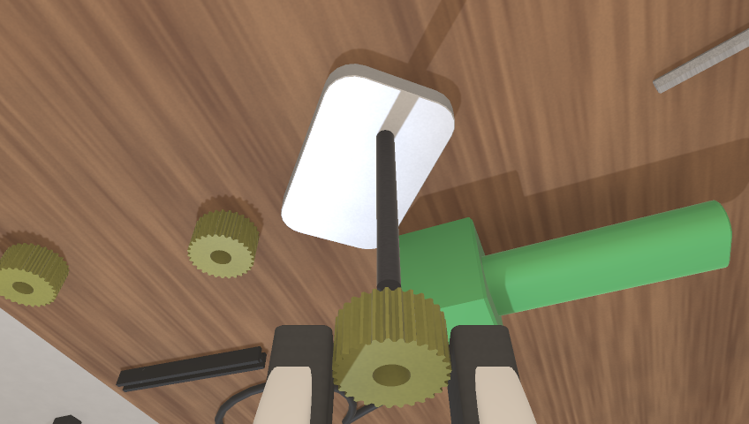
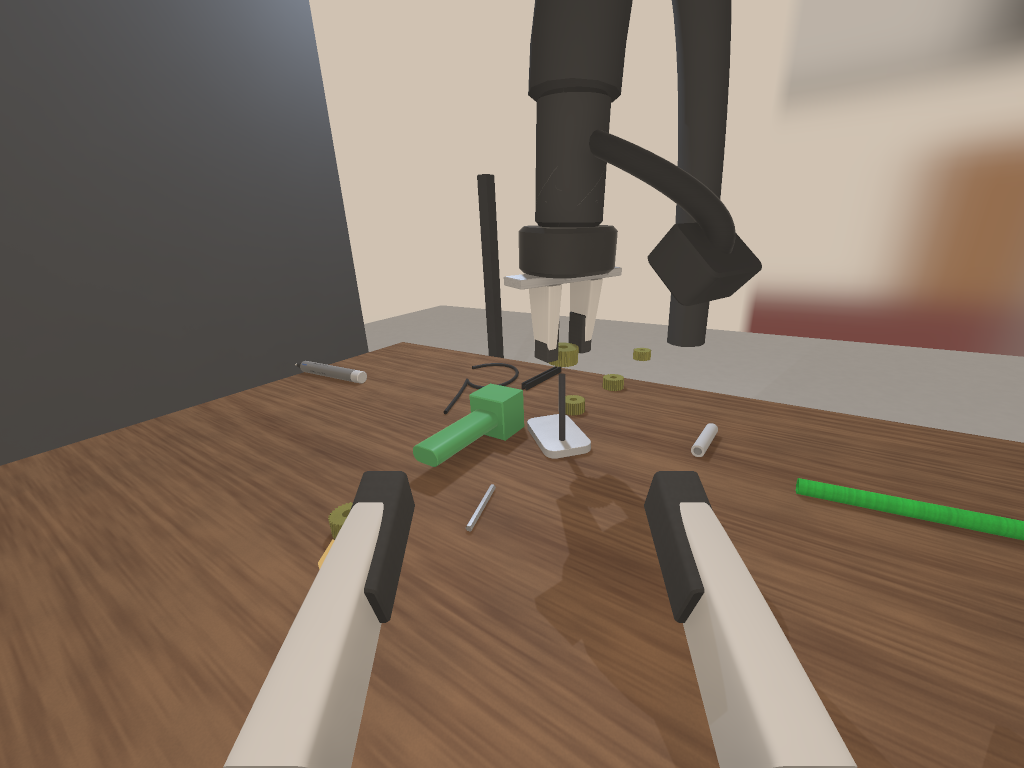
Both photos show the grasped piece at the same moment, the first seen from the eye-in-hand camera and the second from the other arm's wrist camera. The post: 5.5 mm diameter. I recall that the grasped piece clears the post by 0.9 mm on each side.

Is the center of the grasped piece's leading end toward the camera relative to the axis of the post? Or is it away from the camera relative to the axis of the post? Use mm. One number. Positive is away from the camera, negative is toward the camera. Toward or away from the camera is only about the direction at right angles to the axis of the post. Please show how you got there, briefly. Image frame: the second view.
The second view: leading end at (562, 362), post at (562, 374)
The first view: leading end at (390, 324), post at (389, 287)
Let g be the gap along the axis, d the offset away from the second view's camera, and s the offset to the right in the second view
s ≈ 0.4 mm
In the second view it looks 9.7 mm out along the axis: 0.94 g + 0.33 d = 9.7
In the first view it looks 0.1 mm across the axis (right is positive): -0.69 d - 0.72 s = 0.1
Solving: g = 10.5 mm, d = -0.6 mm
=> -0.6

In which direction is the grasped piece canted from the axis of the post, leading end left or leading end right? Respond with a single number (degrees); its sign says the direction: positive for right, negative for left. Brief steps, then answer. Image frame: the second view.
Leading end at (562, 362)
10 mm back along its center line: (563, 349)
If it were straight, that would be at (562, 349)
The difference has a component of 0.5 px right
At about 1.32 px/mm, that's 0.5 / 1.32 = 0.4 mm
Its rear end leans asin(0.4 / 10) = 2° that way, so its leading end points left
=> -2
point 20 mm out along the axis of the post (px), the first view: (391, 367)
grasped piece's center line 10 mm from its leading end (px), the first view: (391, 365)
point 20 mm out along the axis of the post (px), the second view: (562, 349)
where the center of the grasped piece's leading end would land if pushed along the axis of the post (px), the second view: (562, 374)
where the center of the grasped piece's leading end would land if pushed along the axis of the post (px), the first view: (389, 285)
